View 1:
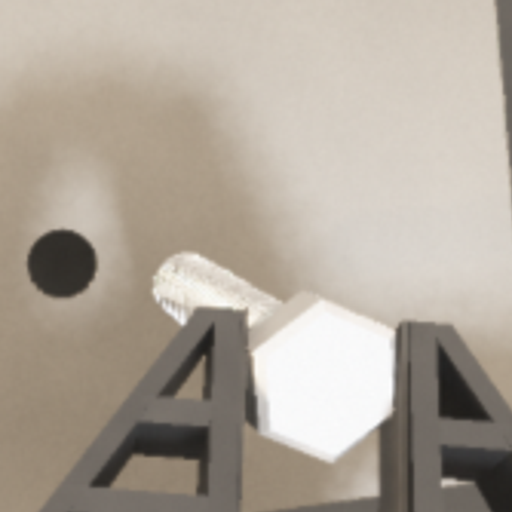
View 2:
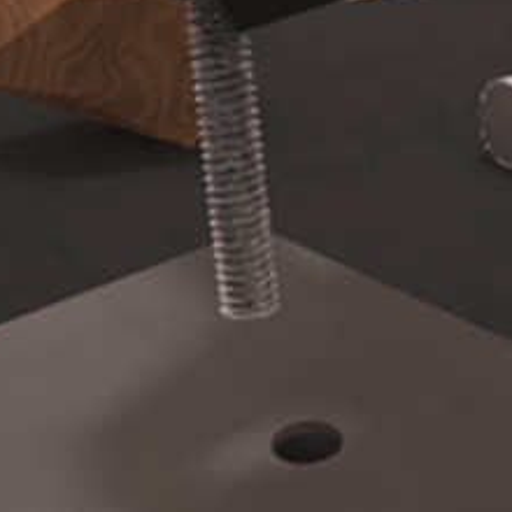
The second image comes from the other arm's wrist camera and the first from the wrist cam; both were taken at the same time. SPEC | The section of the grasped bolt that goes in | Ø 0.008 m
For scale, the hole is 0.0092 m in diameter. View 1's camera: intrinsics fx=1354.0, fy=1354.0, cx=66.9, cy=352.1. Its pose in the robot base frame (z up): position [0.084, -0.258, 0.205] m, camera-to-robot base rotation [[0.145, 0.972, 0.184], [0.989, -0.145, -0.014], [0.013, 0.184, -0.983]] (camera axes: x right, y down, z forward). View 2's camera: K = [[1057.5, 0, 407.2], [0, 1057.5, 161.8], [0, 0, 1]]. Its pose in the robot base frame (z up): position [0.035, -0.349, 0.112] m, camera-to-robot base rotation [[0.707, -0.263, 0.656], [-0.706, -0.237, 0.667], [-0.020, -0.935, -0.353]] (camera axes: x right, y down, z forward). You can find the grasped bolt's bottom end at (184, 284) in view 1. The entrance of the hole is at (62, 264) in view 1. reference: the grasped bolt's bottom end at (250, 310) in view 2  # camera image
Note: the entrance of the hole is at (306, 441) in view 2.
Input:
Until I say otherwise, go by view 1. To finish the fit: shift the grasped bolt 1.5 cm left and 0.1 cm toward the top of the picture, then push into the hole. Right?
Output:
Not yet. Tilt the grasped bolt's tail end 8.5° left and 2.1° toward the top of the picture, pivoting on its tip. Then make that move, and slide it straight in.
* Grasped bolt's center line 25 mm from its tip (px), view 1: (244, 325)
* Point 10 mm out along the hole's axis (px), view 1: (63, 274)
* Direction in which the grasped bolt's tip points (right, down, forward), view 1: [-0.16, -0.22, 0.96]
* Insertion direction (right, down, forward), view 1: [-0.01, -0.18, 0.98]
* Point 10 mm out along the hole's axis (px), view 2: (302, 373)
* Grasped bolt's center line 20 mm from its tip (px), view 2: (233, 164)
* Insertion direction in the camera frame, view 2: [0.02, 0.94, 0.35]
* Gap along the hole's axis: 1.2 cm
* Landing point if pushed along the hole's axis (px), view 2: (257, 389)
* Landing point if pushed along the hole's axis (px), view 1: (175, 271)
